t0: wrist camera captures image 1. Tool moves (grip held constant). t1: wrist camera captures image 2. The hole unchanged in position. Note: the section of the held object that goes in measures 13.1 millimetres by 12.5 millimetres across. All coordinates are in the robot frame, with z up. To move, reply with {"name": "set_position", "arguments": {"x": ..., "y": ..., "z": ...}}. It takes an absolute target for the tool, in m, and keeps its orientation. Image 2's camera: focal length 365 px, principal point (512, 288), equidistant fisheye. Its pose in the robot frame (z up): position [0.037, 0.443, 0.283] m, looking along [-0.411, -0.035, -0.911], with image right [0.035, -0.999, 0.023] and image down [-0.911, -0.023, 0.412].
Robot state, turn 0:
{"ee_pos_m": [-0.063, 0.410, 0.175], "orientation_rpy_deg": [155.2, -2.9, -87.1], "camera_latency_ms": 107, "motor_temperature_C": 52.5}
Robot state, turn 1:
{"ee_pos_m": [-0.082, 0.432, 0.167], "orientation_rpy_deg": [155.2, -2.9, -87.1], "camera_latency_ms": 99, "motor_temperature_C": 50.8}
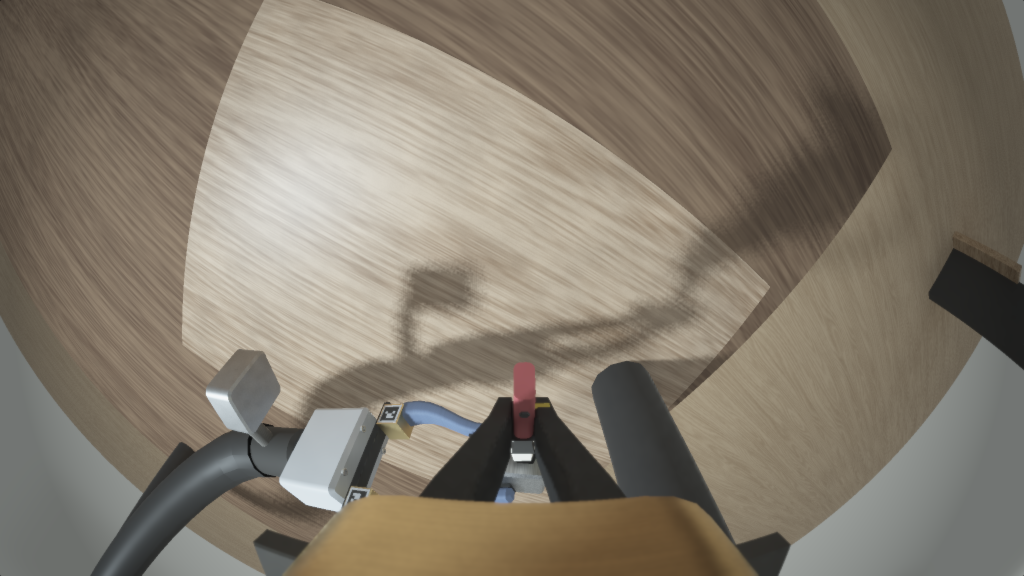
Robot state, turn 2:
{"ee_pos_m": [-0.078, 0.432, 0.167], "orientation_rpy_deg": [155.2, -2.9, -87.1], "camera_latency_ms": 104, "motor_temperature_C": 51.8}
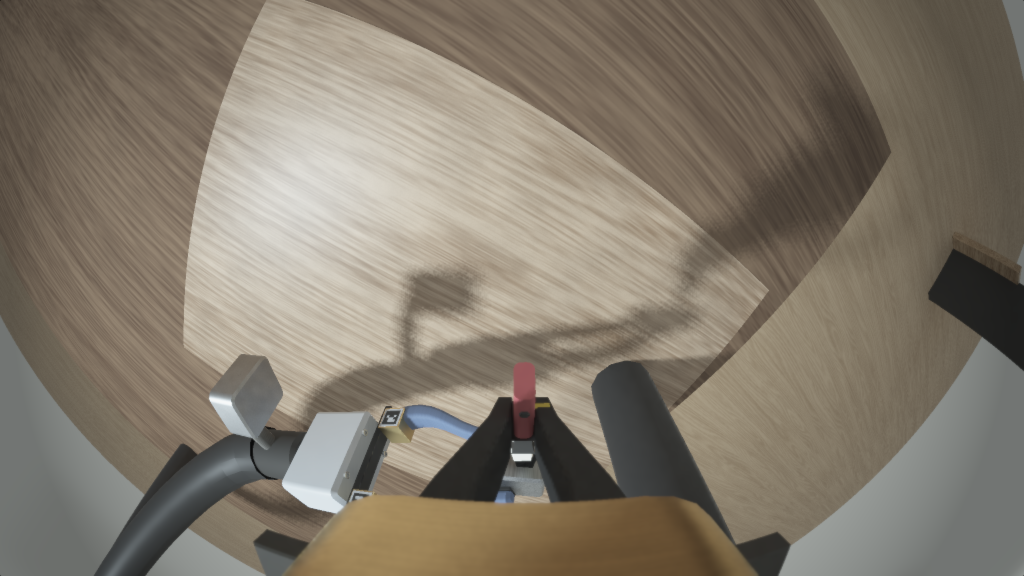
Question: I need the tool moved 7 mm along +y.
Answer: {"name": "set_position", "arguments": {"x": -0.078, "y": 0.439, "z": 0.167}}
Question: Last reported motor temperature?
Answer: 51.8 C
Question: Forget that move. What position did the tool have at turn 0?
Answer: [-0.063, 0.410, 0.175]
